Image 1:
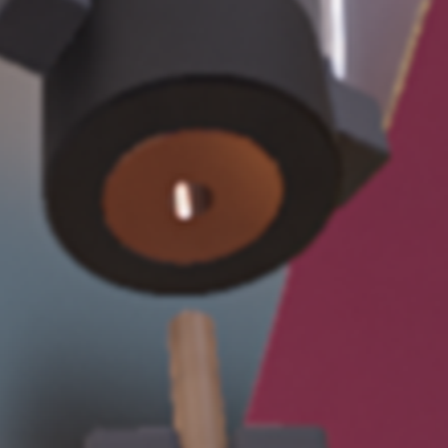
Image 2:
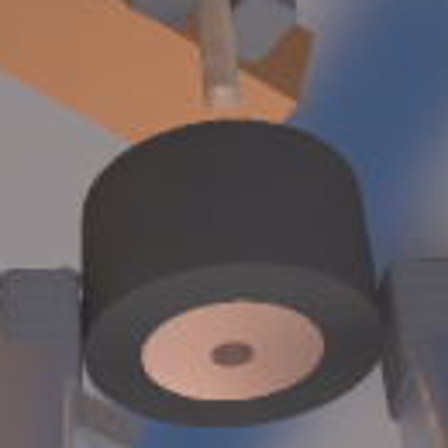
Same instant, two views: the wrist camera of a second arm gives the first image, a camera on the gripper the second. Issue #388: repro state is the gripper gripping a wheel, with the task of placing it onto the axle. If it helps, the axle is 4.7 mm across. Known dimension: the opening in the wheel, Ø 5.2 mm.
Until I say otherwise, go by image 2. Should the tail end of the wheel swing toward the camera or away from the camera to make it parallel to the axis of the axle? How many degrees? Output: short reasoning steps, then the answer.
If it were straight, the wheel would be seen about 51° from end-on
It's seen about 51° from end-on
Its tail end leans 51 - 51 = 0°
Answer: 0°
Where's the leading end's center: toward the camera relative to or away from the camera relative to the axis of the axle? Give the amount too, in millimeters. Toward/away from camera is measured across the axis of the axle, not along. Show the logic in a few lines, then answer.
Image 2: leading end at [219, 212], axle at [222, 103]
Image 1: leading end at [192, 200], axle at [190, 320]
Let g be the gap along the axis, d the offset away from image 2's camera, and s the offset to the right in image 2
s ≈ -1.7 mm
In image 2 it looks 13.1 mm out along the axis: 0.71 g + 0.7 d + 0.01 s = 13.1
In image 1 it looks 13.5 mm out along the axis: 0.75 g - 0.47 d + 0.47 s = 13.5
Solving: g = 18.8 mm, d = -0.4 mm
Answer: 0.4 mm toward
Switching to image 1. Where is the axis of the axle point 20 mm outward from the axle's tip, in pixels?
[177, 188]
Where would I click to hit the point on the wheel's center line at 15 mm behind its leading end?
[183, 112]
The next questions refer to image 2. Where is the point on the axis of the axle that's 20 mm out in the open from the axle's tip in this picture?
[233, 221]
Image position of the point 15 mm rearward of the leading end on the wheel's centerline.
[228, 311]
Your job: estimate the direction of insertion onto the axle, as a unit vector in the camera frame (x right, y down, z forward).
[0.00, -0.84, 0.55]
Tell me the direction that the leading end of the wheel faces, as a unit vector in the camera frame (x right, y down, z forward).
[0.00, -0.84, 0.55]
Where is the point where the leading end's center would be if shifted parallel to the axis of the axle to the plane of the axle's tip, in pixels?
[209, 103]
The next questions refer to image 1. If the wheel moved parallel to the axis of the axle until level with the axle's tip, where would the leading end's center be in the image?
[204, 324]
